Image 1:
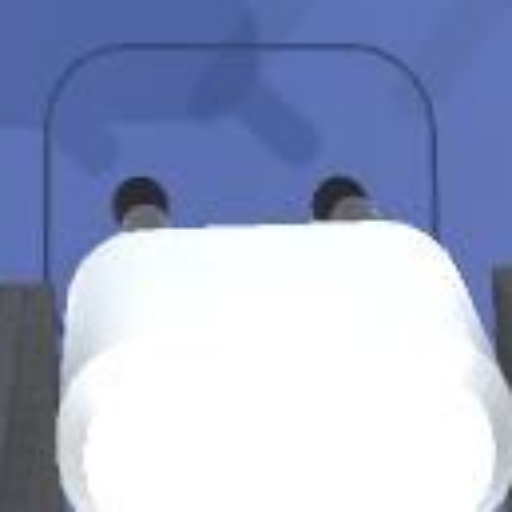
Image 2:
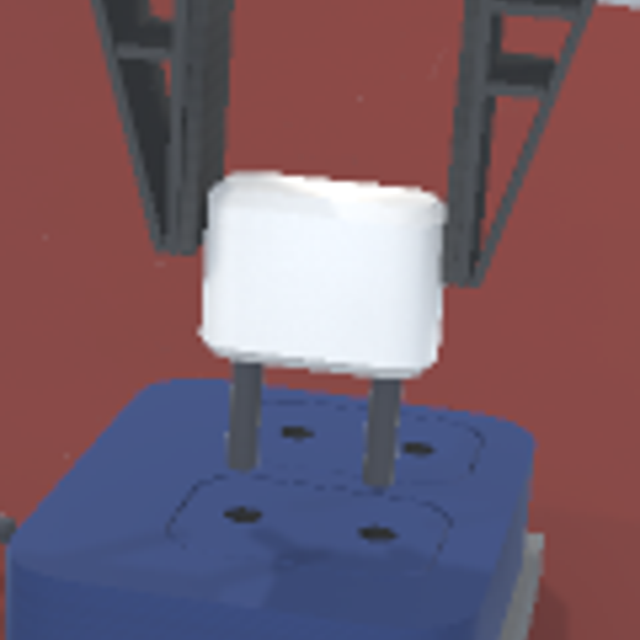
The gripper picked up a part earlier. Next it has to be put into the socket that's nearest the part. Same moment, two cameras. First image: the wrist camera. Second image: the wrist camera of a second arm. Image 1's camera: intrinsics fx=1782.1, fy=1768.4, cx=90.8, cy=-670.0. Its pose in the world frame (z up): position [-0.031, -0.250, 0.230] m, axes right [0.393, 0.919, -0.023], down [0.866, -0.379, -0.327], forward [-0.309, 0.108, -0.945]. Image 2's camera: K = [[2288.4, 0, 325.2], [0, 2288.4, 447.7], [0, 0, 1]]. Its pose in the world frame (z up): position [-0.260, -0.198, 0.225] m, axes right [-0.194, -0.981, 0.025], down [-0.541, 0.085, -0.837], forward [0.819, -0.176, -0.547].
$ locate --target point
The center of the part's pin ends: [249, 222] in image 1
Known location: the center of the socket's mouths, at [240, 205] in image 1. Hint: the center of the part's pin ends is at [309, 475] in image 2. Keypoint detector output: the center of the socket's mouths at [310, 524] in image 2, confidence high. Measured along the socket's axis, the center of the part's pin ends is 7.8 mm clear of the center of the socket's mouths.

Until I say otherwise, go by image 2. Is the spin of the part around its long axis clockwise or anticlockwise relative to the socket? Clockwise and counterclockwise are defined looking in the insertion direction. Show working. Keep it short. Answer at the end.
Across its tip, its midline runs from [226, 465] to [392, 485]
Matched to the socket, that would run from [227, 464] to [392, 486]
So it's rolled about 2° anticlockwise
Answer: Anticlockwise

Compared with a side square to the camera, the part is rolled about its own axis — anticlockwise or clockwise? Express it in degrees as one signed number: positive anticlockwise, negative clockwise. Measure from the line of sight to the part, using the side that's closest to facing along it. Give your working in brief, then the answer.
Across its tip, its midline runs from [226, 465] to [392, 485]
Square to the camera, that would run from [225, 469] to [393, 481]
So it's rolled about 8° clockwise
Answer: -8

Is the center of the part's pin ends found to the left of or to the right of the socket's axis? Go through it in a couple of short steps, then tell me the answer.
Tip at [309, 475], socket at [310, 524]
Gap along the axis ≈ 7.8 mm
Pushed straight in, it lands at [305, 527]
Its miss has a component of 4.7 px to the left
Scale that way ≈ 7.2 px/mm
Offset = 4.7 / 7.2 = 0.7 mm
Answer: Left

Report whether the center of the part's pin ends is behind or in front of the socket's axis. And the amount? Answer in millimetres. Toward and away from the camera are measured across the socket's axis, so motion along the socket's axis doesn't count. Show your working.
Image 2: tip at [309, 475], socket at [310, 524]
Image 1: tip at [249, 222], socket at [240, 205]
Let g be the gap along the axis, d the offset away from image 2's camera, and s the offset to the right in image 2
s ≈ -0.7 mm
In image 2 it looks 6.7 mm out along the axis: 0.93 g + 0.38 d = 6.7
In image 1 it looks 1.5 mm out along the axis: 0.35 g + 0.94 d + 0.03 s = 1.5
Solving: g = 7.7 mm, d = -1.3 mm
Answer: In front, 1.3 mm

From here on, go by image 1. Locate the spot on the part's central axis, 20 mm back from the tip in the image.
[266, 321]

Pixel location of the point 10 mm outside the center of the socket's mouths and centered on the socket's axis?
[247, 248]

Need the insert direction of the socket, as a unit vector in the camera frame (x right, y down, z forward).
[0.02, 0.11, 0.99]

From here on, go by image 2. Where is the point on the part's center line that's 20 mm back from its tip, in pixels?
[319, 336]

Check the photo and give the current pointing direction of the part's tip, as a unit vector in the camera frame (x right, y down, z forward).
[-0.07, 0.94, 0.35]

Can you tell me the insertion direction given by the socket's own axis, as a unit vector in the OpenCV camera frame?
[-0.07, 0.94, 0.35]

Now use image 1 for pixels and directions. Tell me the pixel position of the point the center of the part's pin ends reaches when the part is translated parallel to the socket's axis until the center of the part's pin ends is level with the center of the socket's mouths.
[244, 190]

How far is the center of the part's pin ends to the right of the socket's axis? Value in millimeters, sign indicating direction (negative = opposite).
0.6
